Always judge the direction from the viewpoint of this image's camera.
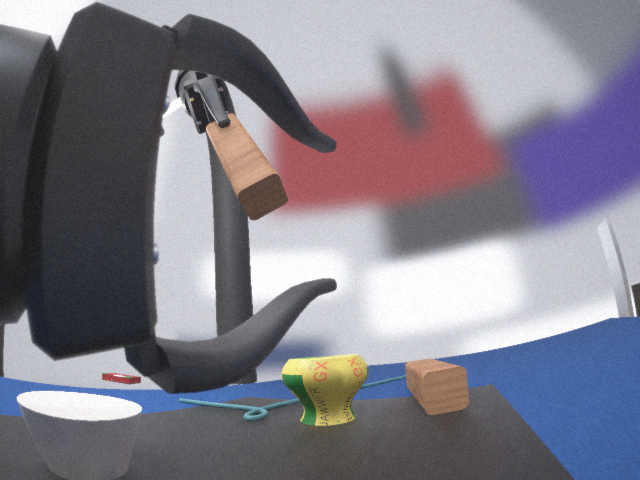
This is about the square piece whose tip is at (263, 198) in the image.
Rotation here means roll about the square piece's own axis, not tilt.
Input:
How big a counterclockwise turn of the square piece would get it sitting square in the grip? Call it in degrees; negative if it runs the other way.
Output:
-8
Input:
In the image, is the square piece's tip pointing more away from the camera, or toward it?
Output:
Toward
